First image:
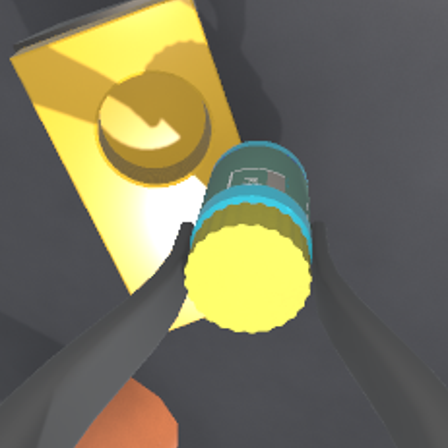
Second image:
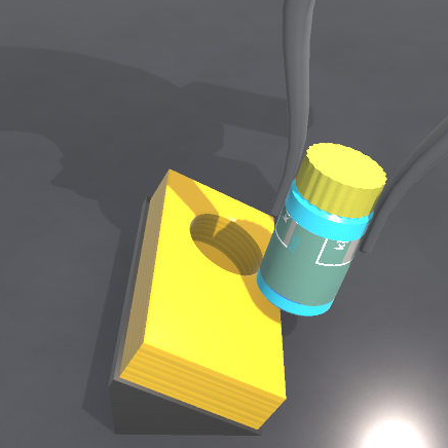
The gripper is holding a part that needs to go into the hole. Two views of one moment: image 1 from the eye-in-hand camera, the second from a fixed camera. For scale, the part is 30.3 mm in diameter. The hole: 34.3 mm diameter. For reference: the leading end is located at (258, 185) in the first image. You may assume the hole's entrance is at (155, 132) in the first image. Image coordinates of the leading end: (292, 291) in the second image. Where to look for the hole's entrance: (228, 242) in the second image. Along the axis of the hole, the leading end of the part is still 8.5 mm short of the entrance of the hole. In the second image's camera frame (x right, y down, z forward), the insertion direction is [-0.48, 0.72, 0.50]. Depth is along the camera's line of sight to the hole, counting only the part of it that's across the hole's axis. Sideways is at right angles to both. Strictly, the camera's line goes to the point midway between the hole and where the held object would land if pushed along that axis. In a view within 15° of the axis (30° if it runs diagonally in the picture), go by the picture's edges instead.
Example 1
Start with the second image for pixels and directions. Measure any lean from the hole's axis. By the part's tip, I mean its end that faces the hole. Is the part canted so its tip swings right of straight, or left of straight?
Right

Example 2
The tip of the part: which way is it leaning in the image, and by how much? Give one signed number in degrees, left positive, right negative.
-13°
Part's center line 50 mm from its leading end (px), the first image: (249, 264)
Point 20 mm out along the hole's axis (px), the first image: (158, 151)

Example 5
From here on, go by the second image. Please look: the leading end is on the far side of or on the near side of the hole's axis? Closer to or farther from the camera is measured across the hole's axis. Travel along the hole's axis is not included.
Near side

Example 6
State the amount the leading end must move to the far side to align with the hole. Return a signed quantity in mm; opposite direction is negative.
12.8
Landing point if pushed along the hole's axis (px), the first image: (253, 176)
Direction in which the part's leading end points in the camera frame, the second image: [-0.26, 0.82, 0.51]
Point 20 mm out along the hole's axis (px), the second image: (252, 207)
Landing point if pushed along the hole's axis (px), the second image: (281, 305)
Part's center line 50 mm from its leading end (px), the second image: (338, 183)
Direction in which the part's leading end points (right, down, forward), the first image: [0.06, -0.49, 0.87]

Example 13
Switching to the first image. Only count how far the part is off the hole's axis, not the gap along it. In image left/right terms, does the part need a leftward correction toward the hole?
Yes

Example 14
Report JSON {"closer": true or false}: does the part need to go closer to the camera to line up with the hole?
{"closer": true}
